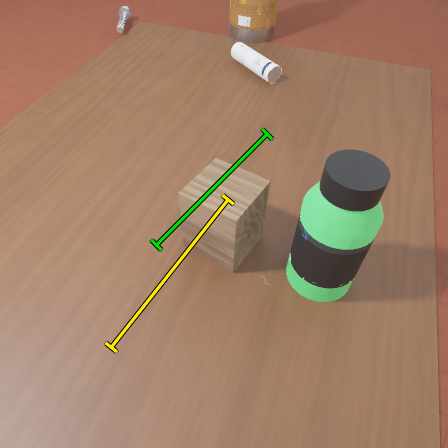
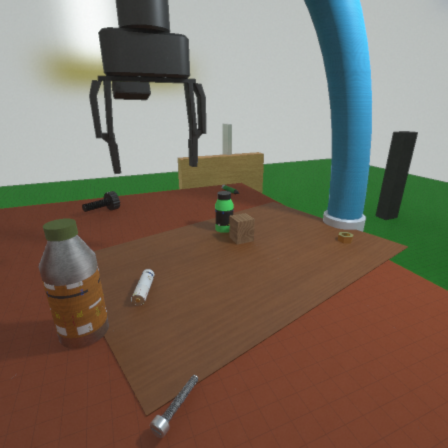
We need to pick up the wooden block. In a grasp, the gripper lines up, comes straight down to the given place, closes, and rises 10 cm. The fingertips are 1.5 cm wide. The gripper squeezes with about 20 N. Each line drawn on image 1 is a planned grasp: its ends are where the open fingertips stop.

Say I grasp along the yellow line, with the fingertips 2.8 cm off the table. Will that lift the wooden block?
No.
